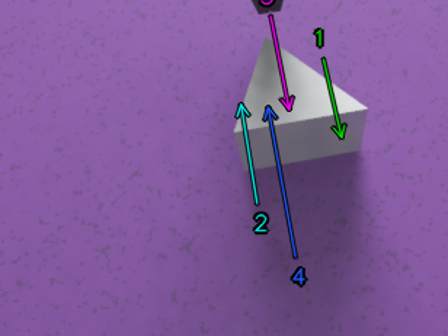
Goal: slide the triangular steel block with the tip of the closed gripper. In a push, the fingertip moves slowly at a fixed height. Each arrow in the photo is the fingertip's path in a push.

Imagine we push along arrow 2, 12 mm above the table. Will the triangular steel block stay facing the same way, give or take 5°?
No

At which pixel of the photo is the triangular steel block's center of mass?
(290, 114)

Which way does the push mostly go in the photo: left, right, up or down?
up

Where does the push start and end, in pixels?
From (257, 203) to (241, 104)
